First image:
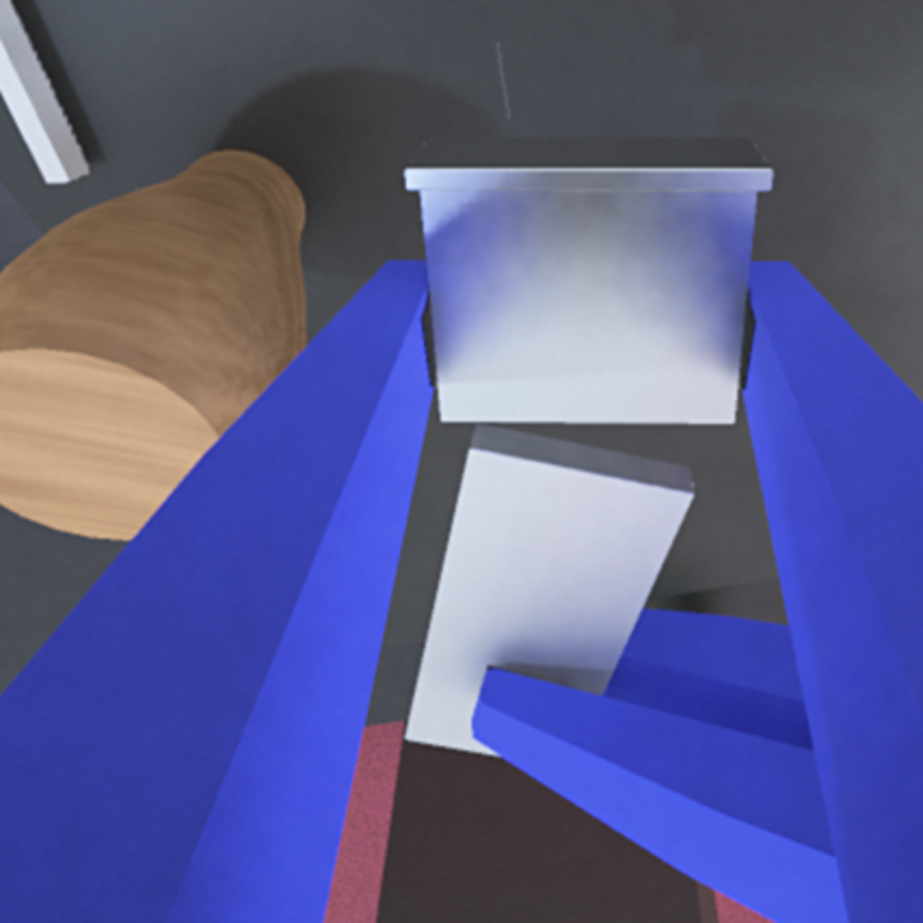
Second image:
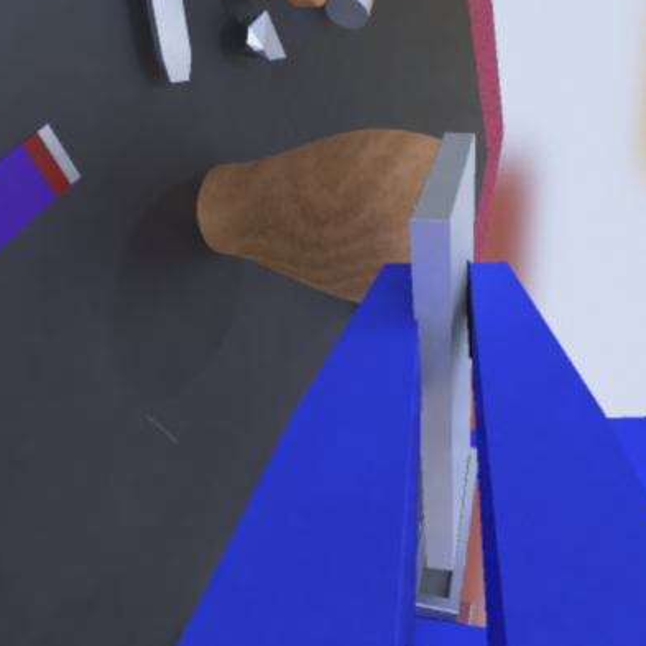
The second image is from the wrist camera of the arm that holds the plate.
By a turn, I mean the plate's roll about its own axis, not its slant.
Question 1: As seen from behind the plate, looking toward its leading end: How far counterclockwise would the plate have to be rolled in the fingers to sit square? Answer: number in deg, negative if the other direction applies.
+8

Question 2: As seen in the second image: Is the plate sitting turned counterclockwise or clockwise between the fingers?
clockwise

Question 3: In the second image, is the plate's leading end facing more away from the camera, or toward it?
away

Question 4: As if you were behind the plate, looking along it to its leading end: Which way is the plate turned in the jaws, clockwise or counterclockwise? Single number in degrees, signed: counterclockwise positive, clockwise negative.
-8

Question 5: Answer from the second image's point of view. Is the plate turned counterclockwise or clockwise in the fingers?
clockwise
